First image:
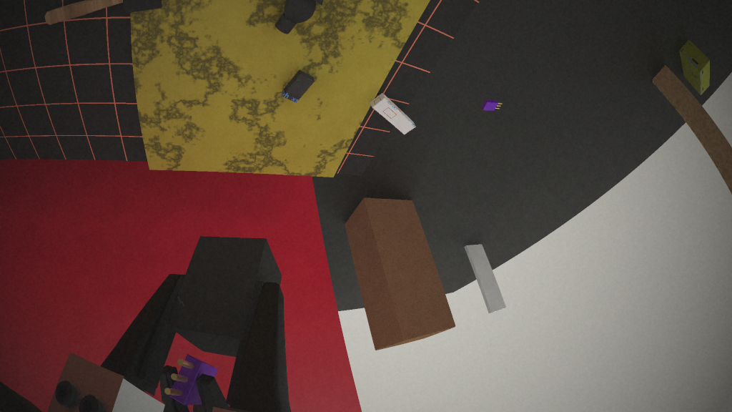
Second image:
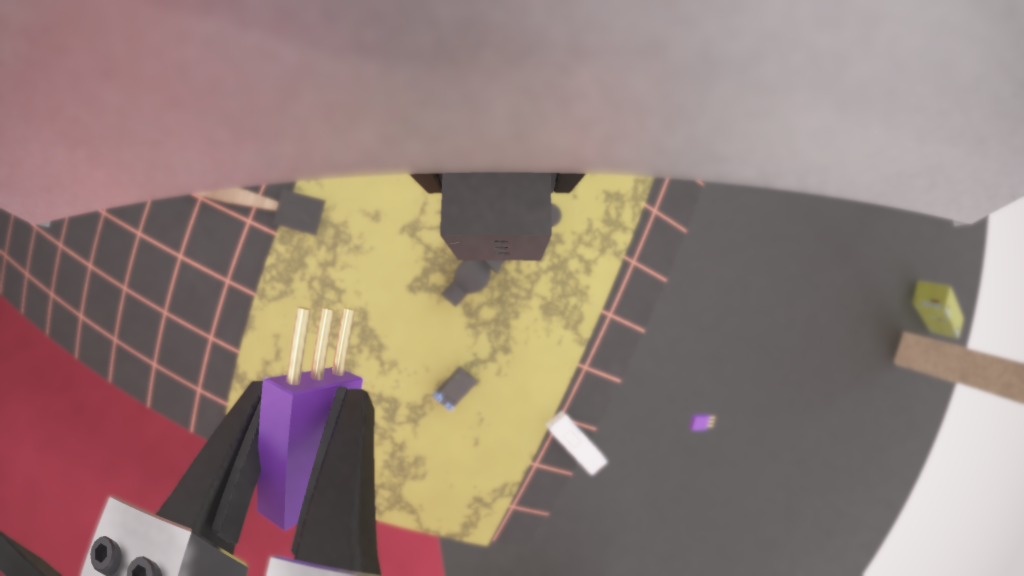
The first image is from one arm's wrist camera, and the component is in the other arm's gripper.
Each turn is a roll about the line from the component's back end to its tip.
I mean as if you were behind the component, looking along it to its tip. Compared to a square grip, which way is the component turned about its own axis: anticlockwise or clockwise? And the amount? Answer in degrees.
Anticlockwise, 16°

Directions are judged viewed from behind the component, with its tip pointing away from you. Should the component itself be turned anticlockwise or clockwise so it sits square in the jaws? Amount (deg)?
Clockwise, 16°
